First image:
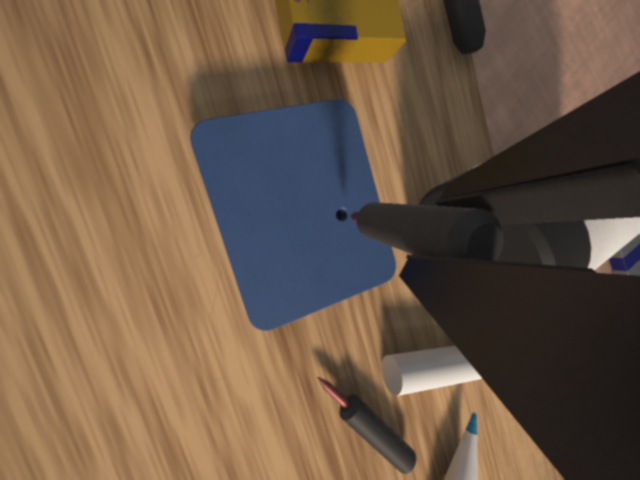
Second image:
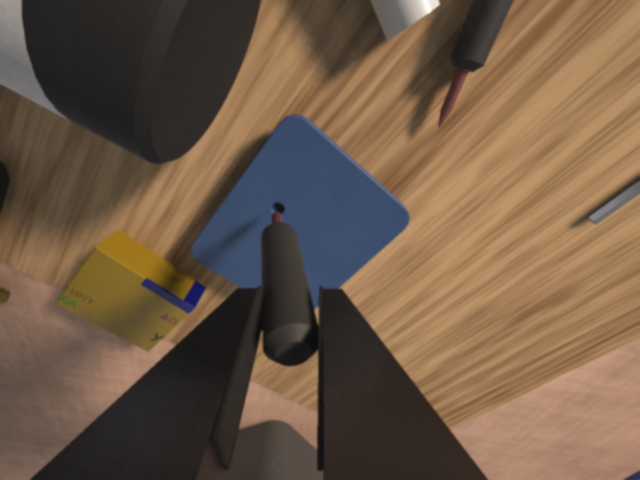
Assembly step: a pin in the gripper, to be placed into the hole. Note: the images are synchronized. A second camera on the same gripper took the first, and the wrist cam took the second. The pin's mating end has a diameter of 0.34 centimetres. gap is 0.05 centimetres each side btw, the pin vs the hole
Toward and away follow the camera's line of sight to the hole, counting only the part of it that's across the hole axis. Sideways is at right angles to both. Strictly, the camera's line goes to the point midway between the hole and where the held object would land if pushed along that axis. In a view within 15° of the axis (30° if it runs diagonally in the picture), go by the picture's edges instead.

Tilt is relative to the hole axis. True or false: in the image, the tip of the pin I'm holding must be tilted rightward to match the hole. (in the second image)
True
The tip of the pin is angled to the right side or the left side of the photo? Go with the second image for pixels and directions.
It is angled to the left side.
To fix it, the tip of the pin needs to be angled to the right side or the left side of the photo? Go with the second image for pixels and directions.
It needs to be angled to the right side.
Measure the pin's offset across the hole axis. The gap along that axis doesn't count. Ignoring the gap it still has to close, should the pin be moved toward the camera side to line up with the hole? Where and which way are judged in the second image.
No
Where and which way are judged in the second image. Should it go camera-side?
No.
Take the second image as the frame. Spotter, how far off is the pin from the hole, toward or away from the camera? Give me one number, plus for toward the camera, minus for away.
+1 mm
